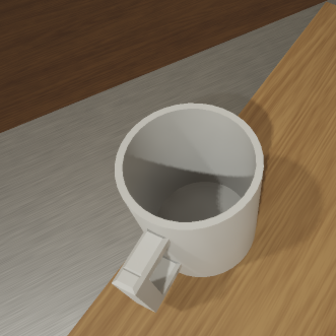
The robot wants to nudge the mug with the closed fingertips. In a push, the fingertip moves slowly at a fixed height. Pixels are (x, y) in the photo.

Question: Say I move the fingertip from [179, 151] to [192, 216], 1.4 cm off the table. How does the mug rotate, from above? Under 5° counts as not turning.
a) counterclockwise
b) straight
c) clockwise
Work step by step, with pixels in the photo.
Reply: In the photo, it goes mostly down.
The center of mass is at [193, 212]. Projected to the push's height, it's at [196, 225].
The push's line passes through the center of mass.
Pushing down, through the center of mass, slides it with almost no turn.
Answer: b
